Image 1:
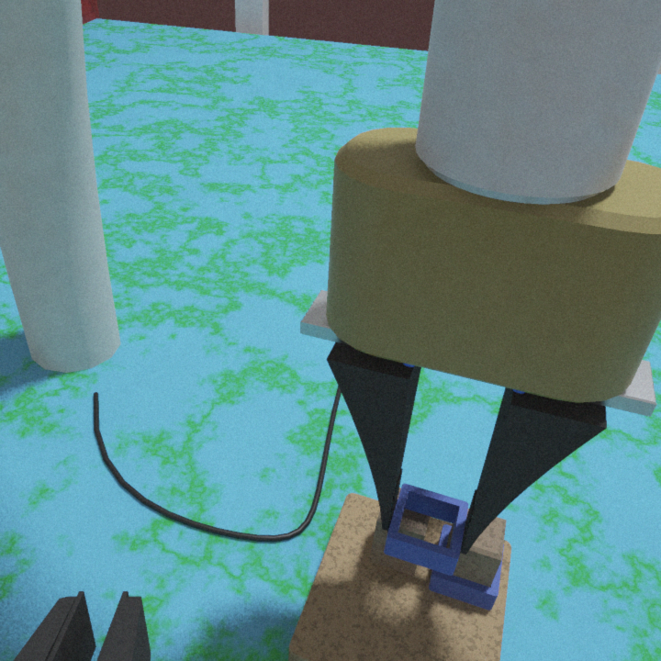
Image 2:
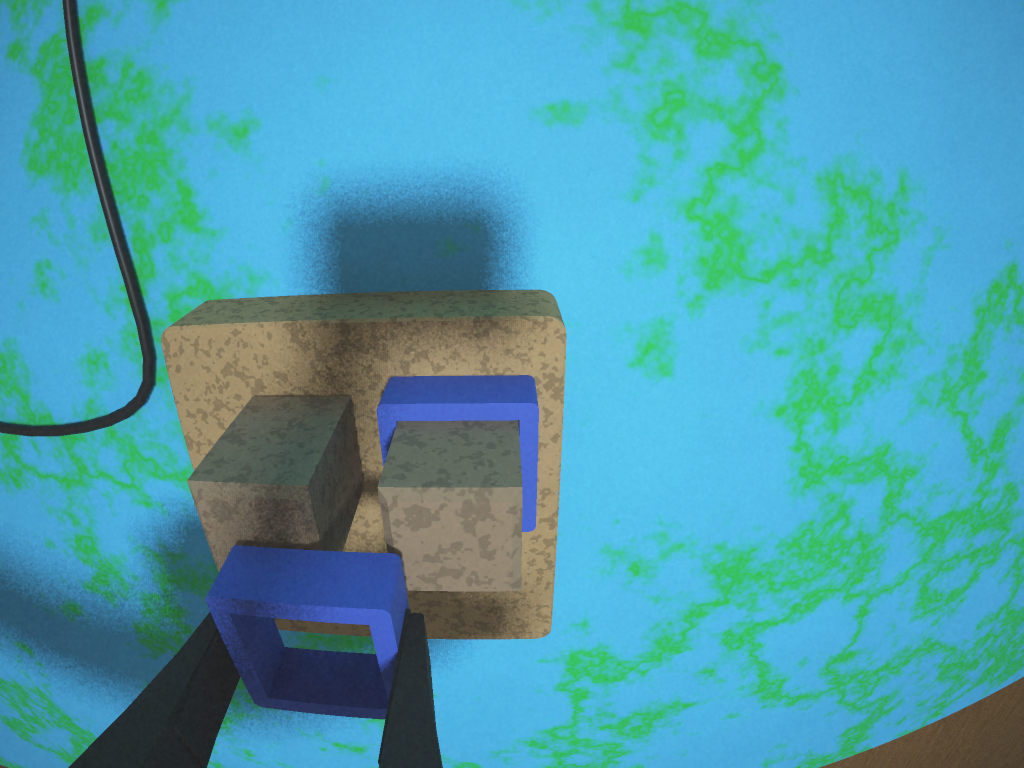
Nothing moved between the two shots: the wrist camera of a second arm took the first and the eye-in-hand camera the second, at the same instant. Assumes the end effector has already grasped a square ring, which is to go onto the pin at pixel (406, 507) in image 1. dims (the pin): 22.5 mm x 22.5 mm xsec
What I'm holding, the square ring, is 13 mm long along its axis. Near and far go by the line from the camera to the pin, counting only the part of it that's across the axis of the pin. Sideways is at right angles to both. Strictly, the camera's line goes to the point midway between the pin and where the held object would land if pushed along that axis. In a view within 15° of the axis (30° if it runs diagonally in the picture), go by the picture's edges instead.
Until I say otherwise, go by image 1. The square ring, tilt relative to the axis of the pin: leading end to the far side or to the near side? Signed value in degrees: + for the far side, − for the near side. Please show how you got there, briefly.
Leading end at [424, 536]
10 mm back along its center line: [428, 522]
If it were straight, that would be at [428, 522]
The difference has a component of 0.0 px to the near side
At about 1.9 px/mm, that's 0.0 / 1.9 = 0.0 mm
Its rear end leans asin(0.0 / 10) = 0° that way
Answer: 0
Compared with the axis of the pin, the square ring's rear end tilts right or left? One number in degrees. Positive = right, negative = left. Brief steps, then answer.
Leading end at [424, 536]
10 mm back along its center line: [428, 522]
If it were straight, that would be at [428, 522]
The difference has a component of 0.0 px right
At about 2.39 px/mm, that's 0.0 / 2.39 = 0.0 mm
Its rear end leans asin(0.0 / 10) = 0° that way
Answer: 0
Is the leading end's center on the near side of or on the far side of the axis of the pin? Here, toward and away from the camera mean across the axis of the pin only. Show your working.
Image 1: leading end at [424, 536], pin at [406, 507]
Image 2: leading end at [328, 611], pin at [256, 542]
Let g be the gap along the axis, d the offset away from image 1's camera, and s the offset to the right in image 1
s ≈ 10.8 mm
In image 1 it looks -10.1 mm out along the axis: 0.62 g + 0.78 d - 0.02 s = -10.1
In image 2 it looks 5.2 mm out along the axis: 0.72 g - 0.57 d - 0.39 s = 5.2
Solving: g = 1.9 mm, d = -14.2 mm
Answer: Near side
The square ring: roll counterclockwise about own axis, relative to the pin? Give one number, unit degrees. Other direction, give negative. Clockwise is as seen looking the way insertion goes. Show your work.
Across its leading end, its midline runs from [391, 525] to [458, 547]
Matched to the pin, that would run from [391, 525] to [458, 547]
So it's rolled about 0°
Answer: 0
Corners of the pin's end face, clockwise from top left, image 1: [391, 485], [430, 497], [422, 530], [381, 516]
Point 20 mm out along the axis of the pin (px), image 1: [413, 479]
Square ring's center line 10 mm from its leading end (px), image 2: [316, 653]
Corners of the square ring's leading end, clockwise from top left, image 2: [230, 543], [400, 552], [419, 667], [272, 656]
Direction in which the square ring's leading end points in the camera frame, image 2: [-0.02, -0.42, 0.91]
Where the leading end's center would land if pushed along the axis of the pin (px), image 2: [330, 604]
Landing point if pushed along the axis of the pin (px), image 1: [423, 538]
